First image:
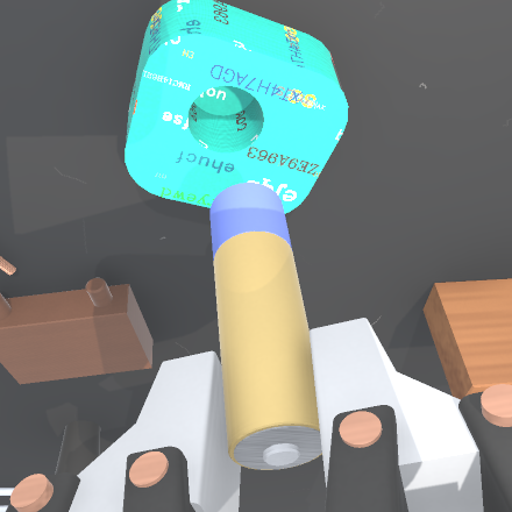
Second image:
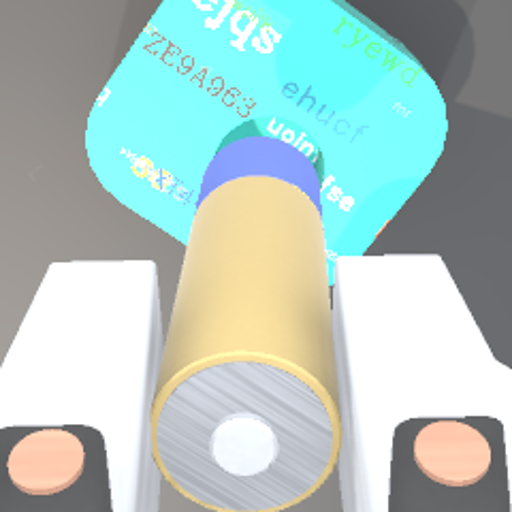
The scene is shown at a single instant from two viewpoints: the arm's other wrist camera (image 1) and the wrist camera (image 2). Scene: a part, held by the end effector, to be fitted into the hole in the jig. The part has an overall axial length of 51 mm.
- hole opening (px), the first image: (226, 121)
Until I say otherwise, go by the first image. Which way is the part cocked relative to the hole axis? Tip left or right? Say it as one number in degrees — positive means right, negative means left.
-1
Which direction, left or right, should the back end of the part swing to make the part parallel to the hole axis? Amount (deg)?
left, 1°
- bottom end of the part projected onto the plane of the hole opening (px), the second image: (259, 138)
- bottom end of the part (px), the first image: (246, 211)
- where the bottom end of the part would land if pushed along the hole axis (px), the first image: (238, 138)
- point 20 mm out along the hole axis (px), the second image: (270, 220)
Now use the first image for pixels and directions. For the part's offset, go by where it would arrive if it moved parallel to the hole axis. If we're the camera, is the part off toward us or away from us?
away from us
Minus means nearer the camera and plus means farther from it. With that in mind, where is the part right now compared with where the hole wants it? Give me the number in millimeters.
+4.6 mm
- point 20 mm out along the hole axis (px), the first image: (231, 182)
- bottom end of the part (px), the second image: (260, 192)
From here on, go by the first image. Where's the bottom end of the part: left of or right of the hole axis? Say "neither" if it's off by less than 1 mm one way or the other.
right
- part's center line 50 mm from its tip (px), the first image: (280, 449)
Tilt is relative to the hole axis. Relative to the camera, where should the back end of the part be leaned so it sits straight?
Away from the camera
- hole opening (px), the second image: (268, 171)
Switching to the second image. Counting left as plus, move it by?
-1.1 mm
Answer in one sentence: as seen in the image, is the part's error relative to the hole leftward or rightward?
Its error is leftward.
